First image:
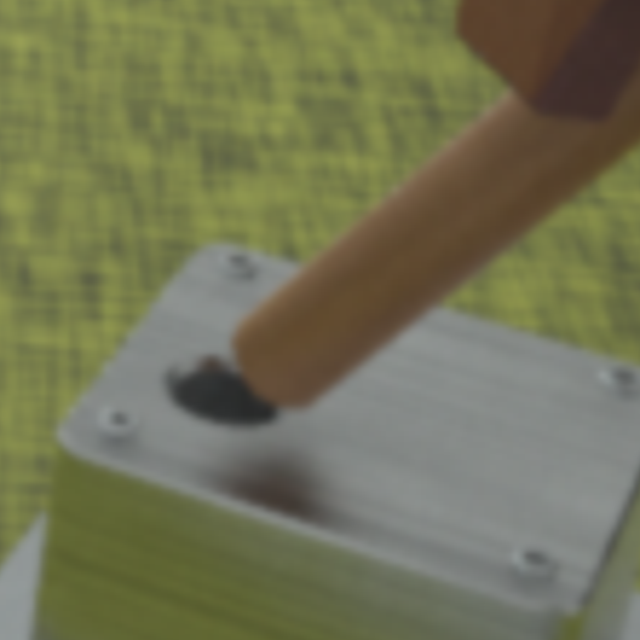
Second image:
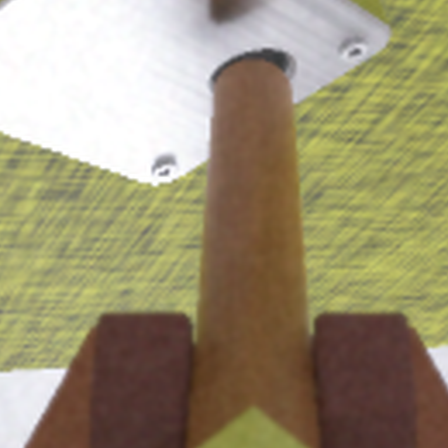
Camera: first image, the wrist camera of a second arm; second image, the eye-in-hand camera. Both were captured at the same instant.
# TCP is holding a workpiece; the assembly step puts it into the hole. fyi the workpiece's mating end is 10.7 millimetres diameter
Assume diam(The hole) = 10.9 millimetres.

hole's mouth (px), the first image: (227, 391)
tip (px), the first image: (273, 365)
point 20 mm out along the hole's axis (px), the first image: (256, 217)
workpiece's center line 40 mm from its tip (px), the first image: (534, 151)
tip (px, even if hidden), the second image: (252, 93)
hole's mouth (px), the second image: (253, 76)
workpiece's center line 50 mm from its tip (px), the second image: (252, 341)
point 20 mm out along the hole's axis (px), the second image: (289, 201)
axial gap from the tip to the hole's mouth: 6 mm
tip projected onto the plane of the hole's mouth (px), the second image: (243, 59)
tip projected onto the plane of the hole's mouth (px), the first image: (265, 413)
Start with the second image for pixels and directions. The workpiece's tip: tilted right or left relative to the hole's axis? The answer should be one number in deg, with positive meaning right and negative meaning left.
7
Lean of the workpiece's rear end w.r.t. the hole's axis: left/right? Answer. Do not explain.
left
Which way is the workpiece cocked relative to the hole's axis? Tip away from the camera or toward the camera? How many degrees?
away, 33 degrees
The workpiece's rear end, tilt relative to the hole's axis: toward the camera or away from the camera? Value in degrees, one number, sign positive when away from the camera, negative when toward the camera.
-33
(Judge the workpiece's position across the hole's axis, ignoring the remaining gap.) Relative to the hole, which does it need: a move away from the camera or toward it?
away
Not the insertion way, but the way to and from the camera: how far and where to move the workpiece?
5 mm farther from the camera
